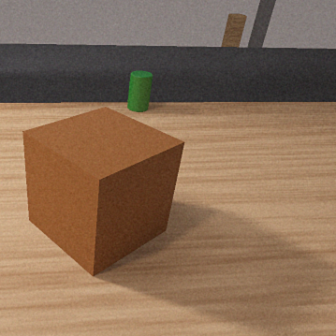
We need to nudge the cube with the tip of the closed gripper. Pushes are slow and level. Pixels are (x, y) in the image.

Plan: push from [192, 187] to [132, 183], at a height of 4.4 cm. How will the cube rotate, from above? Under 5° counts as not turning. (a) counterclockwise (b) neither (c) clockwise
c
